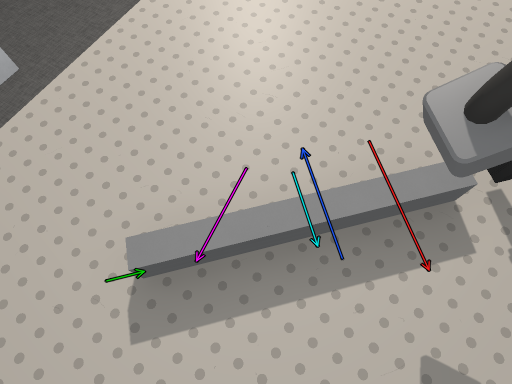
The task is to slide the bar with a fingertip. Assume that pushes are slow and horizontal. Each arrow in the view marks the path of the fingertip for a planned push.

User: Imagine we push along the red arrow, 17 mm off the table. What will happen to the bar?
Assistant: It slides, and turns clockwise by about 30° (seen from above).
